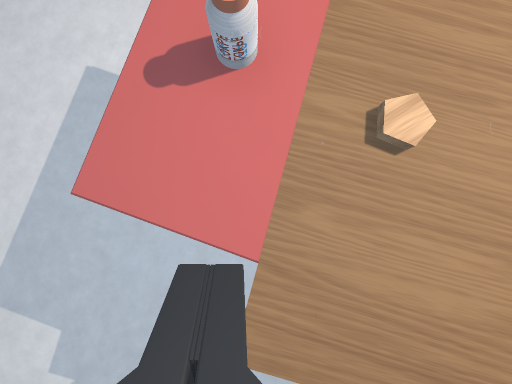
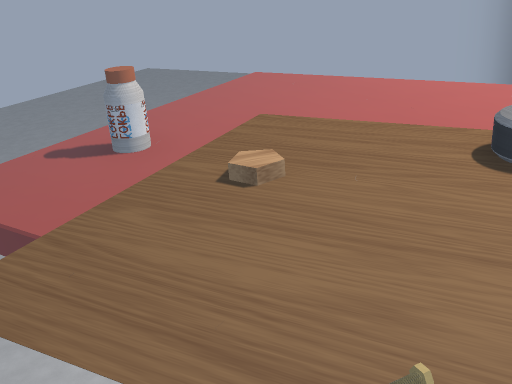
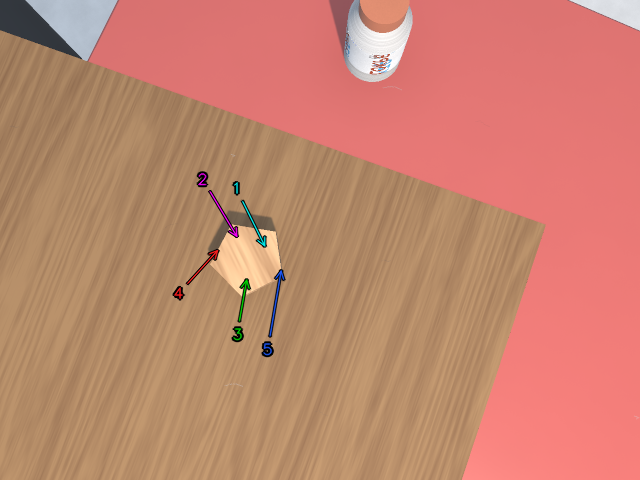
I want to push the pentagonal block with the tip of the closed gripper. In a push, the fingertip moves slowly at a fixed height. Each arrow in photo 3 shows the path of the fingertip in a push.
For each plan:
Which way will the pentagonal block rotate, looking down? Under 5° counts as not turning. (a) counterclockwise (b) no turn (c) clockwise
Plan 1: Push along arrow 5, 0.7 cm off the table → a
